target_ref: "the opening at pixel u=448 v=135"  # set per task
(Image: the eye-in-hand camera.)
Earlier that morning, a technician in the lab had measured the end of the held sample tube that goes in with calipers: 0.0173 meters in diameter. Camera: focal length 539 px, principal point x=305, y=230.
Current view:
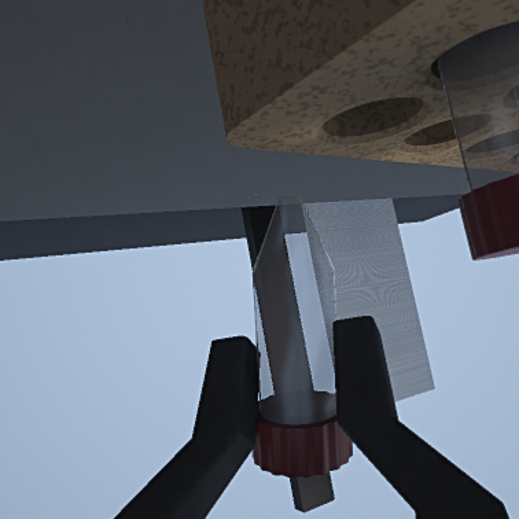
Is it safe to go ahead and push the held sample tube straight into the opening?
No. Tilt the held sample tube's back end 10.0 degrees right and 11.2 degrees towards the camera, pivoting on its tip. Shift the held sample tube 36.5 mm right and 14.5 mm away from the camera. Then guide it straight in.
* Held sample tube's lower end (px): x=289, y=196
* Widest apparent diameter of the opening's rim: 91 px
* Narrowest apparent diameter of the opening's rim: 24 px
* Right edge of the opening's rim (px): x=493, y=124
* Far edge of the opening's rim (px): x=445, y=147
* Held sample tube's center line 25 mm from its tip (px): x=295, y=314
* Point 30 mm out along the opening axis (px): x=480, y=263
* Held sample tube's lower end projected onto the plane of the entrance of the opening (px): x=281, y=155
